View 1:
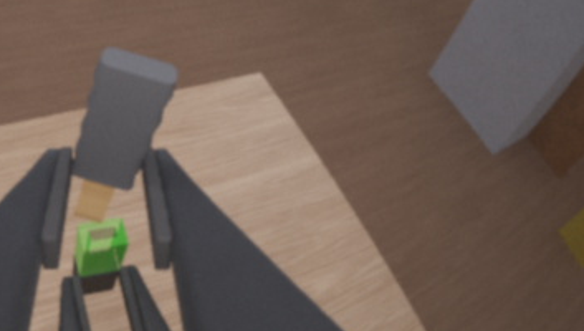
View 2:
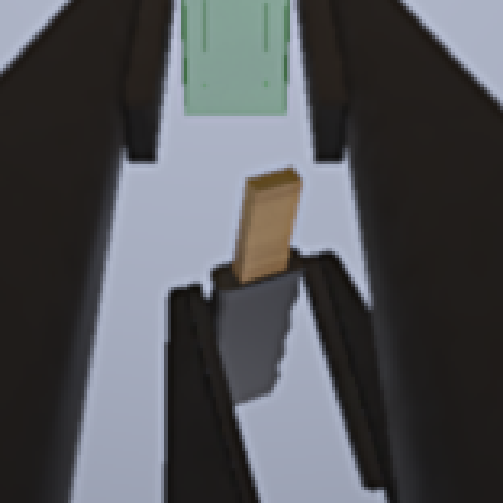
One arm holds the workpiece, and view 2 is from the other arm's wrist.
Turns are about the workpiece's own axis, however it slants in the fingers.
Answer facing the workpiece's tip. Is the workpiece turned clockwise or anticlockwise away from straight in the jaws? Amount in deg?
anticlockwise, 12°
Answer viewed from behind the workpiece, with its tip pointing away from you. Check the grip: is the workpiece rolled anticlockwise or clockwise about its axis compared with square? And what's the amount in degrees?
clockwise, 12°
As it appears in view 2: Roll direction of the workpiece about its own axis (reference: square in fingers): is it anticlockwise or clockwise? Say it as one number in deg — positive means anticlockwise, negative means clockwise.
12
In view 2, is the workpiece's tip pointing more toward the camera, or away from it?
toward
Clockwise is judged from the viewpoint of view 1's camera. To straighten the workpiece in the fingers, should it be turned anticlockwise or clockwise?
anticlockwise
